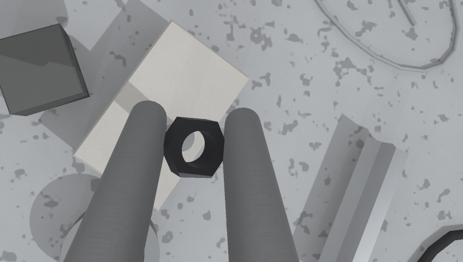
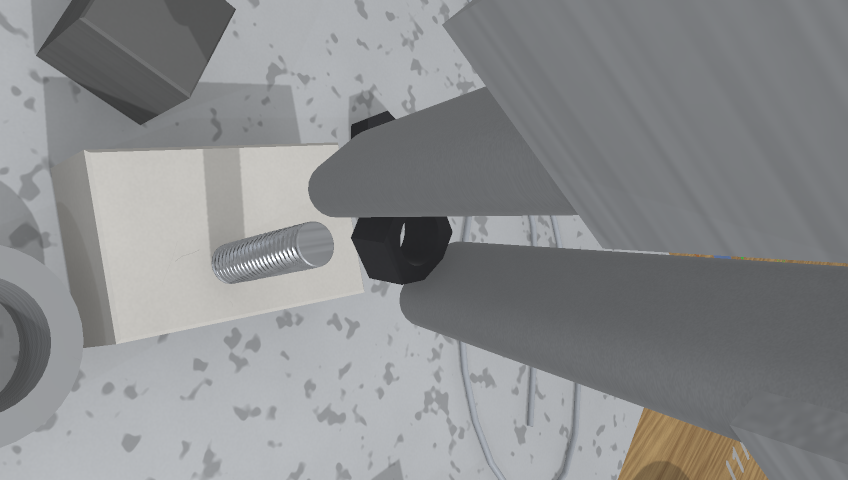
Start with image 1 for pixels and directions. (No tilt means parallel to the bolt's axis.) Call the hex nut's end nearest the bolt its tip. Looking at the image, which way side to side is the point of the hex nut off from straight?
Left
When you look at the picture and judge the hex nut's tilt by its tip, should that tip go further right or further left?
The tip should go further right.
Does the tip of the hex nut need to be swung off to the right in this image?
Yes.
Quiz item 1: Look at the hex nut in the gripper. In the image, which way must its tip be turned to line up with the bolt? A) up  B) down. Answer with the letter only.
B
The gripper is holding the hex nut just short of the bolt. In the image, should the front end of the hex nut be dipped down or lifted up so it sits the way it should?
down
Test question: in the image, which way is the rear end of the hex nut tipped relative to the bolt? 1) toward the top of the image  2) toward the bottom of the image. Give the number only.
2
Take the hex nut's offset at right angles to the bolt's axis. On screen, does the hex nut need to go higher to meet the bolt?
Yes
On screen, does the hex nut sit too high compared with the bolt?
No
